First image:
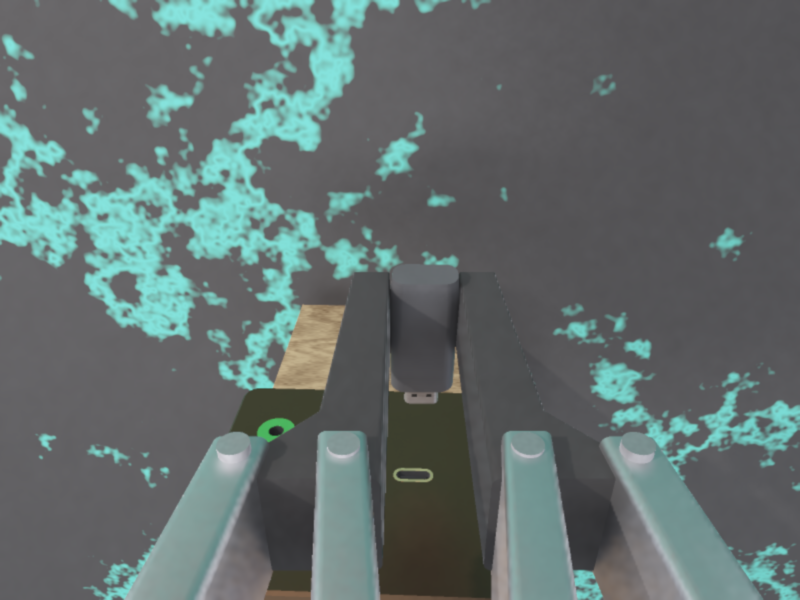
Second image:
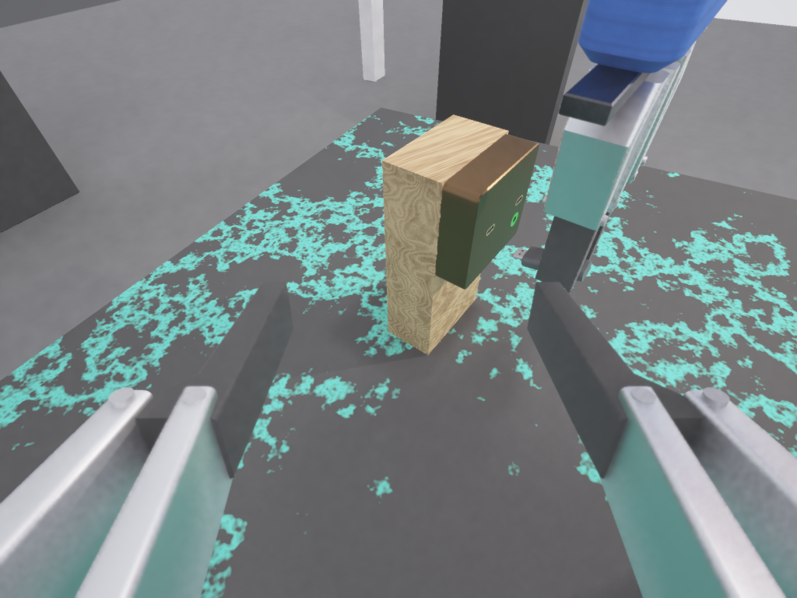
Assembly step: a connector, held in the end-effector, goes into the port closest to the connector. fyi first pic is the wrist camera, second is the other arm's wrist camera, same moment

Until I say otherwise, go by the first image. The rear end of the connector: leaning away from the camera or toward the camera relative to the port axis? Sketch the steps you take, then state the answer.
Tip at (421, 400)
30 mm back along its center line: (424, 312)
If it were straight, that would be at (422, 297)
The difference has a component of 12.8 px toward the camera
At about 2.28 px/mm, that's 12.8 / 2.28 = 5.6 mm
Its rear end leans asin(5.6 / 30) = 11° that way, so its tip points away from the camera
So: Toward
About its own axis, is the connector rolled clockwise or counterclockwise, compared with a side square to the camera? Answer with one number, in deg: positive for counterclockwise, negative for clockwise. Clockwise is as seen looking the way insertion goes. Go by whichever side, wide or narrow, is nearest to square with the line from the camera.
3
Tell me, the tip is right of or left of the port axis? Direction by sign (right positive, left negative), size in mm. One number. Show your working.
Tip at (421, 400), port at (413, 475)
Gap along the axis ≈ 18.9 mm
Pushed straight in, it lands at (420, 455)
Its miss has a component of 6.7 px right
Scale that way ≈ 3.81 px/mm
Offset = 6.7 / 3.81 = 1.8 mm
So: 1.8
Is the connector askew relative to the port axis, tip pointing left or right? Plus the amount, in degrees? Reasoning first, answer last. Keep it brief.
Tip at (421, 400)
30 mm back along its center line: (424, 312)
If it were straight, that would be at (422, 297)
The difference has a component of 1.2 px right
At about 4.46 px/mm, that's 1.2 / 4.46 = 0.3 mm
Its rear end leans asin(0.3 / 30) = 1° that way, so its tip points left
So: 1° left
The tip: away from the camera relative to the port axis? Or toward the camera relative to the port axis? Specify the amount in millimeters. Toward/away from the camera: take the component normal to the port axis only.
7.1 mm away
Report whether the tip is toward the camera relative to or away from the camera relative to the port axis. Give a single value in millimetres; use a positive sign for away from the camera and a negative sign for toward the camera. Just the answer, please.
7.1
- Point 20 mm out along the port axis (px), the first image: (413, 415)
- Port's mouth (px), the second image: (490, 229)
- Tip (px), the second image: (515, 252)
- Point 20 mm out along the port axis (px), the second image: (521, 242)
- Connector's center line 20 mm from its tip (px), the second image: (548, 261)
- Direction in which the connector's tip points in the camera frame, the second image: [-0.78, -0.31, 0.55]
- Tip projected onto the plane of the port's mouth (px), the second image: (487, 240)
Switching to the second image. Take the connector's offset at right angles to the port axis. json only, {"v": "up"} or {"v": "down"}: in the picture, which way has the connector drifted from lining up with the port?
{"v": "down"}
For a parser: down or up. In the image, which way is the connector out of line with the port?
down
